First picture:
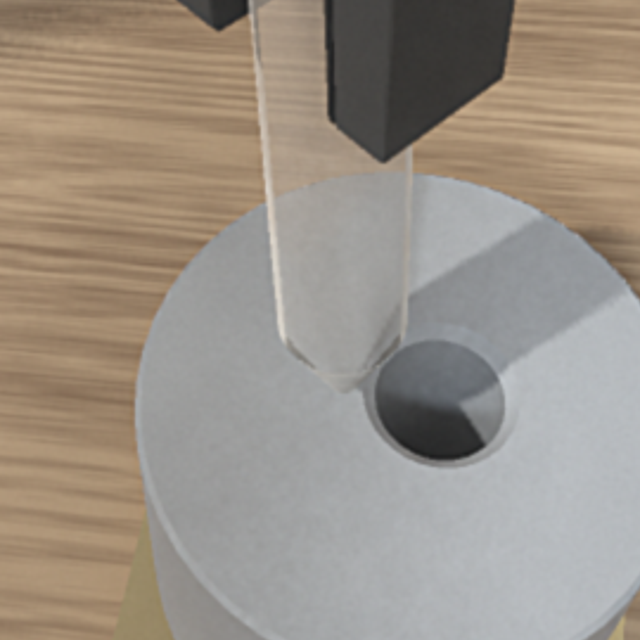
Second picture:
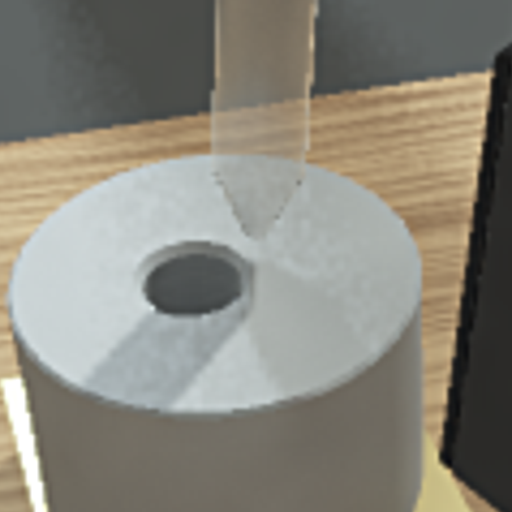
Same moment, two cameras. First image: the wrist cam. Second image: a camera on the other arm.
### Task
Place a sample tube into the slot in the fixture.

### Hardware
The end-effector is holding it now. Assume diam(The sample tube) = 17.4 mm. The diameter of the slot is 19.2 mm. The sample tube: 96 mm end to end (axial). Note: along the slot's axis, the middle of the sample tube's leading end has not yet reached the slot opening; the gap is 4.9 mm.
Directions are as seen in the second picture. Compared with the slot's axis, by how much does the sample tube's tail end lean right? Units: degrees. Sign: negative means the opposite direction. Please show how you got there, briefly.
Leading end at (255, 232)
50 mm back along its center line: (265, 13)
If it were straight, that would be at (238, 8)
The difference has a component of 25.7 px right
At about 5.69 px/mm, that's 25.7 / 5.69 = 4.5 mm
Its tail end leans asin(4.5 / 50) = 5° that way, so its leading end points left
So: 5

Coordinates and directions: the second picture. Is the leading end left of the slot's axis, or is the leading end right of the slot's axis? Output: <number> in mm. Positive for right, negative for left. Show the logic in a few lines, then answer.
Leading end at (255, 232), slot at (191, 277)
Gap along the axis ≈ 4.9 mm
Pushed straight in, it lands at (257, 252)
Its miss has a component of 67.8 px right
Scale that way ≈ 5.18 px/mm
Offset = 67.8 / 5.18 = 13.1 mm
So: 13.1

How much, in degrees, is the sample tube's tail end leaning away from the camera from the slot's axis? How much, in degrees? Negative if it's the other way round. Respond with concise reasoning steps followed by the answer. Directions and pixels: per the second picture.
If it were straight, the sample tube would be seen about 52° from end-on
It's seen about 50° from end-on
Its tail end leans 52 - 50 = 2° closer to the camera, so its leading end points farther from the camera
So: -2

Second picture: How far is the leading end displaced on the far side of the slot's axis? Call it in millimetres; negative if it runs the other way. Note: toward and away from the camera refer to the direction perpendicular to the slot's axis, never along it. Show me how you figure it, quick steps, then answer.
The second picture: leading end at (255, 232), slot at (191, 277)
The first picture: leading end at (344, 379), slot at (441, 392)
Let g be the gap along the axis, d the offset away from the second picture's camera, and s the offset to the right in the second picture
s ≈ 13.1 mm
In the second picture it looks 7.4 mm out along the axis: 0.78 g + 0.63 d - 0.02 s = 7.4
In the first picture it looks -1.8 mm out along the axis: 0.47 g - 0.88 d + 0.1 s = -1.8
Solving: g = 4.9 mm, d = 6.1 mm
So: 6.1
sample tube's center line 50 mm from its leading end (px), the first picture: (337, 146)
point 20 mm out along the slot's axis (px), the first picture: (457, 323)
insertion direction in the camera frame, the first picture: [-0.04, 0.66, 0.75]
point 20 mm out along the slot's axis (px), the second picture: (182, 194)
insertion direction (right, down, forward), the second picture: [0.09, 0.81, 0.58]
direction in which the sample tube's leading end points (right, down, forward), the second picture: [0.00, 0.79, 0.61]
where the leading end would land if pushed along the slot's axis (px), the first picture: (342, 395)

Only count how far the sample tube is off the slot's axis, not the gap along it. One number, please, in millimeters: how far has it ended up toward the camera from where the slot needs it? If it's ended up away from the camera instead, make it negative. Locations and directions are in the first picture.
+3.5 mm

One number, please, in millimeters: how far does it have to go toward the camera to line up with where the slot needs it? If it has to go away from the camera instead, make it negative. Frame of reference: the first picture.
-3.5 mm
